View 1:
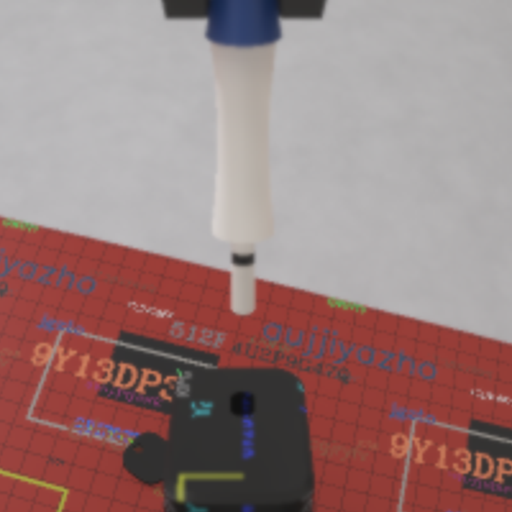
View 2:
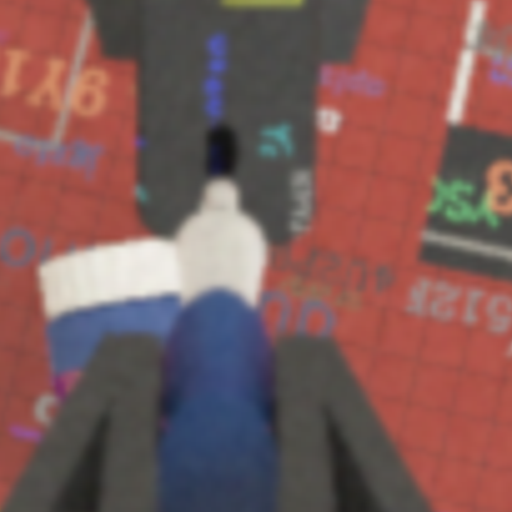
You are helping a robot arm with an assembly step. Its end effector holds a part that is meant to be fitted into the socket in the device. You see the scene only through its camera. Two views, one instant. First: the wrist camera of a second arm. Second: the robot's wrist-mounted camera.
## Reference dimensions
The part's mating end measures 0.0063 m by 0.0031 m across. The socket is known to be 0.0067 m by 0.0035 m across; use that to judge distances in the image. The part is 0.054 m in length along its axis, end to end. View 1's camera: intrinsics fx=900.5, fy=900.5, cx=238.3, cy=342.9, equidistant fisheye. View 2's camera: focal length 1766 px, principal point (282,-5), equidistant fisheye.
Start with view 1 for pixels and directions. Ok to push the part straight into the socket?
Yes. It's lined up and straight, so guide it straight in.
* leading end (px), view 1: (243,304)
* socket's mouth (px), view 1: (242,403)
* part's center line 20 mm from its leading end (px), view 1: (243,163)
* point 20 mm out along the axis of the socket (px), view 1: (243,277)
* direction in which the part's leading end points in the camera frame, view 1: [0.00, 0.87, 0.48]
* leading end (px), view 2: (220,209)
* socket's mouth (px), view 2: (220,152)
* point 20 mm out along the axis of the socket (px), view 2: (220,225)
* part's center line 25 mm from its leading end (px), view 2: (219,320)
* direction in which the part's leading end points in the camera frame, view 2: [-0.03, -0.27, 0.96]
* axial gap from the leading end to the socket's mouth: 16 mm
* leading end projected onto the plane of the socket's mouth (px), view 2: (220,152)
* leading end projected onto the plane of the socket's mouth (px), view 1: (242,403)
